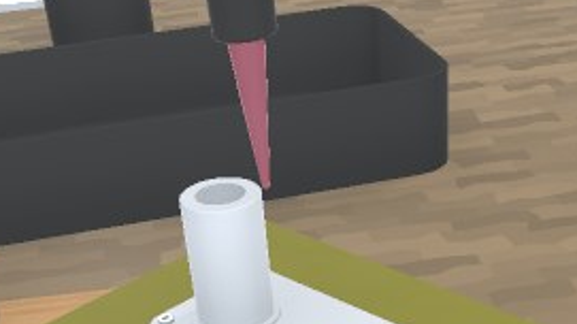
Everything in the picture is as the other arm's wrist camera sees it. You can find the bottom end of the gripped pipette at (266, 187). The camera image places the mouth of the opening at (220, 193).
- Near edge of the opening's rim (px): (220, 204)
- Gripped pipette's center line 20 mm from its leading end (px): (255, 110)
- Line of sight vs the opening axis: 66 deg
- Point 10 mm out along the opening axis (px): (215, 160)
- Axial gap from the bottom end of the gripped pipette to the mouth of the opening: 10.3 mm
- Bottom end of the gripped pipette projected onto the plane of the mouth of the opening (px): (270, 223)
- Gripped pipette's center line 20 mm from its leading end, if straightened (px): (258, 112)

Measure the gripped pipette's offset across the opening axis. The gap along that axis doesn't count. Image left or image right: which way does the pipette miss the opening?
Image right

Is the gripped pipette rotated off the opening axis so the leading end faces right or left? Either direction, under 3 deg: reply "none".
none

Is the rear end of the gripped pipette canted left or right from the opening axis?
Left

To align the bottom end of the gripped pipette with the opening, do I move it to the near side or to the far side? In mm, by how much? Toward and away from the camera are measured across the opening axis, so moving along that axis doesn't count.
22.3 mm to the far side
